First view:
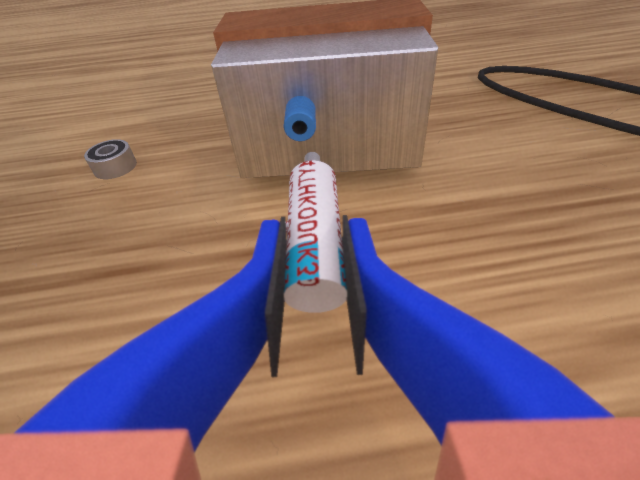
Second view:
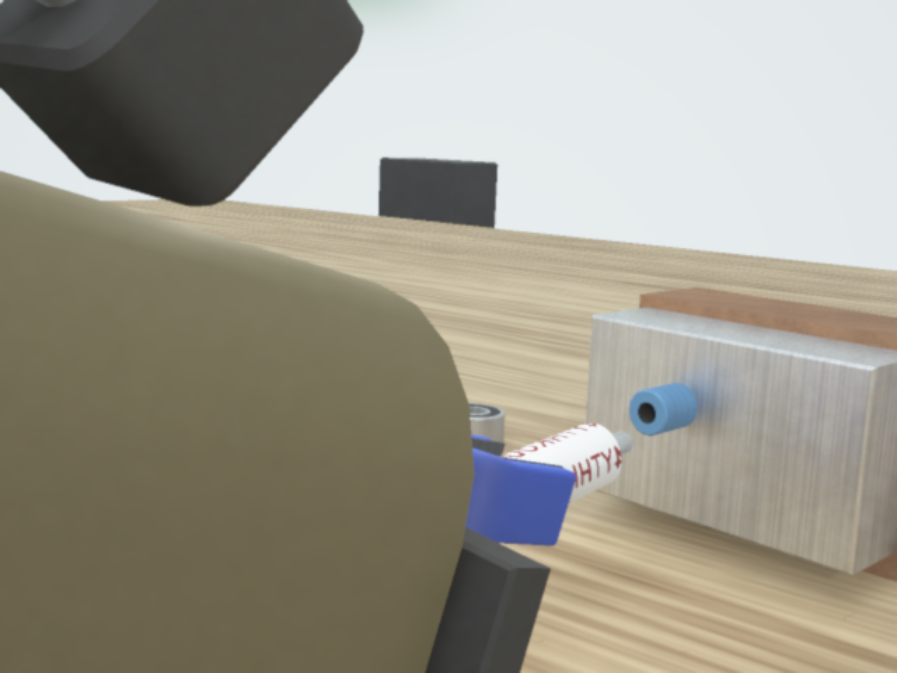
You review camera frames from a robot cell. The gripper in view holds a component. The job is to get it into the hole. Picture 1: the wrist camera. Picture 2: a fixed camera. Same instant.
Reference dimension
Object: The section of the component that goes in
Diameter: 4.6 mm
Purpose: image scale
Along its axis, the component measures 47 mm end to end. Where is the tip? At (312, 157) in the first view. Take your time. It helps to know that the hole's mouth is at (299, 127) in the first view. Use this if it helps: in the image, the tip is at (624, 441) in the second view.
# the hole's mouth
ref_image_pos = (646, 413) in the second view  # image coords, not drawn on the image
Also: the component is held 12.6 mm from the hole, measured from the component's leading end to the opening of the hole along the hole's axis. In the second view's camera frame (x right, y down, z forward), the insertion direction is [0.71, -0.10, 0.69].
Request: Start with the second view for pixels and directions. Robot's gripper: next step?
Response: Swing the component's rear end 5° toward the top of the picture, pivoting on its tip. Shift the component 4.5 mm toward the top of the picture and 2.0 mm away from the viewer. Then guide it straight in.
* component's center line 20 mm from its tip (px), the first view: (313, 206)
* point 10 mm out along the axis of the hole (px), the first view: (298, 144)
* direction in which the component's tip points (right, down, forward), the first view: [-0.03, -0.77, 0.64]
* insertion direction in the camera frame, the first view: [-0.01, -0.70, 0.72]
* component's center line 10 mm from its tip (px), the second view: (593, 454)
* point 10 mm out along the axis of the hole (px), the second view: (618, 420)
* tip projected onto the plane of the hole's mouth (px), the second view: (660, 431)
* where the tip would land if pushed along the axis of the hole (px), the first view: (312, 136)
